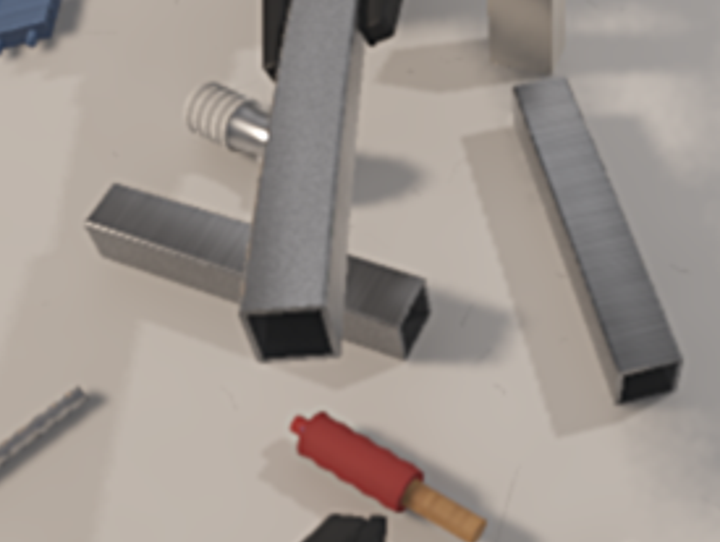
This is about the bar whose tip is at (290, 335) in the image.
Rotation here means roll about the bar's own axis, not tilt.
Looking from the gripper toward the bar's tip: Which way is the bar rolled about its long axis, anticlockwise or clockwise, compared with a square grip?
Anticlockwise
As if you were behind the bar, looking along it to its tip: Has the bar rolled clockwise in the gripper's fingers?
No
